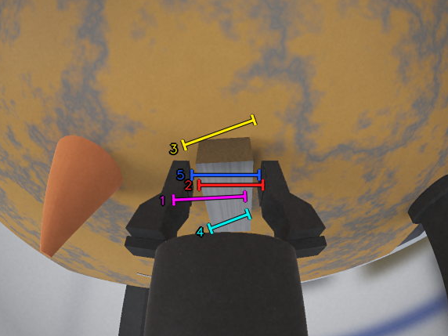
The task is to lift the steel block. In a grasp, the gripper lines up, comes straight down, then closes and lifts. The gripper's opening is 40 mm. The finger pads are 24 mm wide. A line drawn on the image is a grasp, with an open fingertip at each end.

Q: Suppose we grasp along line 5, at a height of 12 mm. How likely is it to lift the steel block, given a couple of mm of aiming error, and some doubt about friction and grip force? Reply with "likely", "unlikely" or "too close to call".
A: likely
